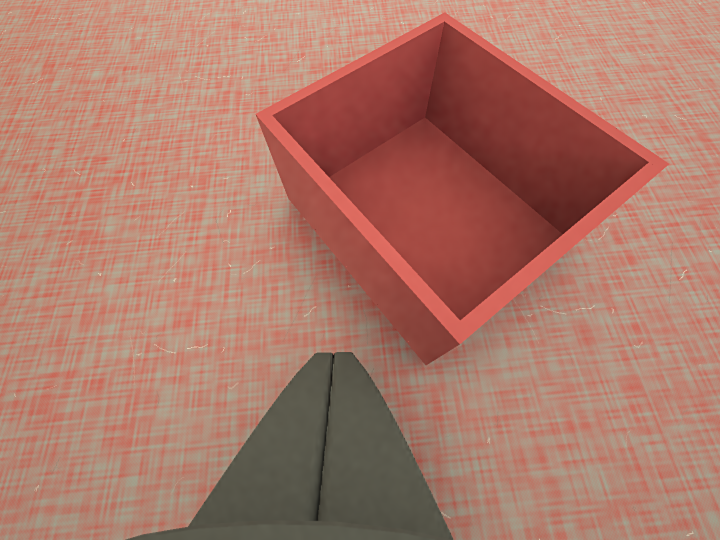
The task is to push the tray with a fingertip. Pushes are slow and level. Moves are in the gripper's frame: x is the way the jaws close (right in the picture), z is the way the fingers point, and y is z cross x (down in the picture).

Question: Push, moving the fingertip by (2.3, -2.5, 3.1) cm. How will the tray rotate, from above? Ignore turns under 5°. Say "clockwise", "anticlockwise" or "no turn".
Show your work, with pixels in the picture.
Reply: The push goes from (334, 362) to (398, 246).
In the picture, it goes mostly up.
The center of mass is at (432, 193).
The push's line passes through the center of mass.
Pushing up, through the center of mass, slides it with almost no turn.
Answer: no turn
